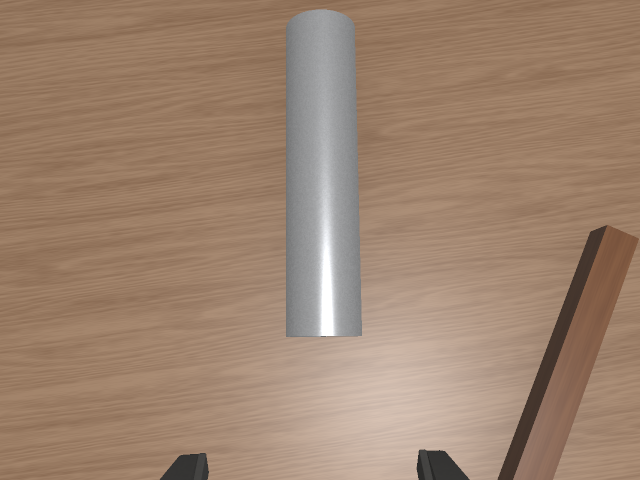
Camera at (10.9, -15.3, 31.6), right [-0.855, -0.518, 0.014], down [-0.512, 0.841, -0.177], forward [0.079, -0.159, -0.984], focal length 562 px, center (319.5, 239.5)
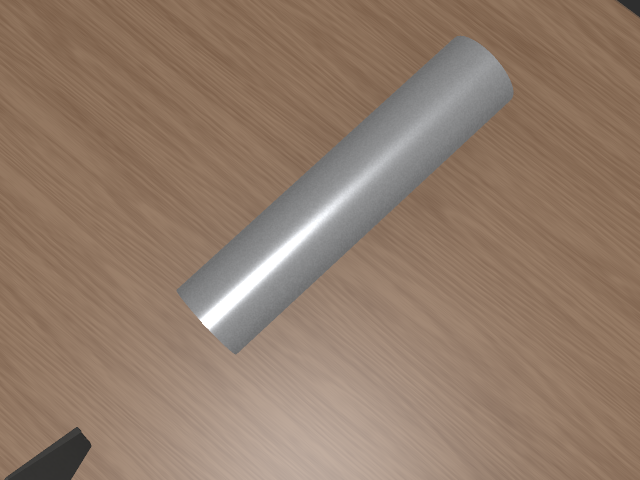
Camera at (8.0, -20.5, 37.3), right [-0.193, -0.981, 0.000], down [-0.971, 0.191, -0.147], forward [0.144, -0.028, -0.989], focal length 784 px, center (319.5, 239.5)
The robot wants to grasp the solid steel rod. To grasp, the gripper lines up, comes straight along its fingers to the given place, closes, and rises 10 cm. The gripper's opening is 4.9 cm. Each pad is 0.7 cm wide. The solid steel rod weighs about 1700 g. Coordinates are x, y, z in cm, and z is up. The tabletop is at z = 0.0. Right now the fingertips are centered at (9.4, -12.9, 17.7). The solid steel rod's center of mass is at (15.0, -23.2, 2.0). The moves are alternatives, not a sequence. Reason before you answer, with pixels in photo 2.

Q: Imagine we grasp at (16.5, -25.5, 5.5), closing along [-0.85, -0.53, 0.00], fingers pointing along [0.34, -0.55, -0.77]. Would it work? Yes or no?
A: Open fingertips: (358, 89) and (439, 172)
Their height above the table: 5.5 cm
Way in: clear.
Between the pads: nothing. They close 1.8 cm short of it.
Answer: No

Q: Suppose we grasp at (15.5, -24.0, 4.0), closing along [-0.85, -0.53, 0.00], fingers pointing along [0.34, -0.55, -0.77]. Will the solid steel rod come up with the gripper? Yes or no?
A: Open fingertips: (327, 127) and (404, 208)
Their height above the table: 4.0 cm
Way in: clear.
The fingers overlap it by 0.2 cm from their tips.
They meet a corner or a slope.
That's too steep for friction to hold.
Answer: No
